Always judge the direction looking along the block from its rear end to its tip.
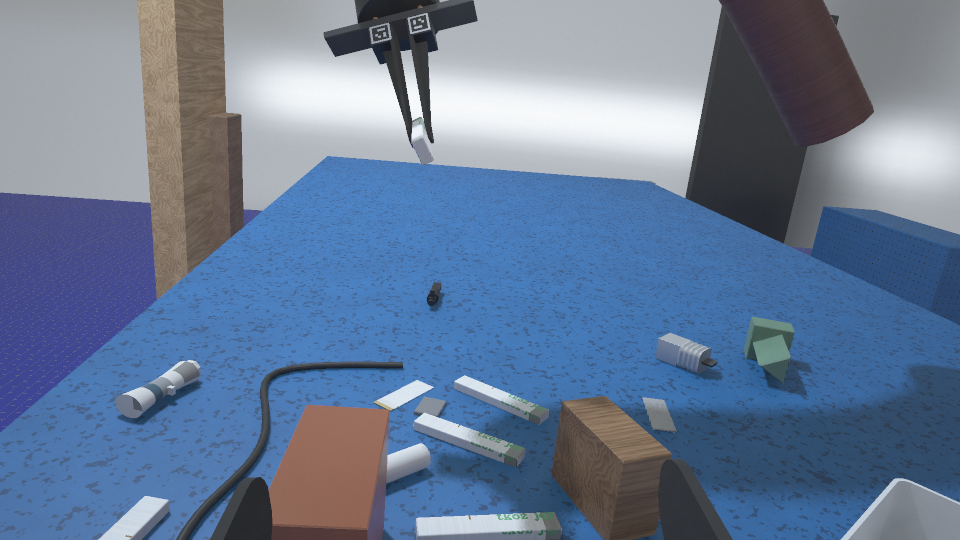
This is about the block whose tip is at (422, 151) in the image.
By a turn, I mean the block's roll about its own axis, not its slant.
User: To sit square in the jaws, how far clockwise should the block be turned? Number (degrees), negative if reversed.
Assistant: -10.7
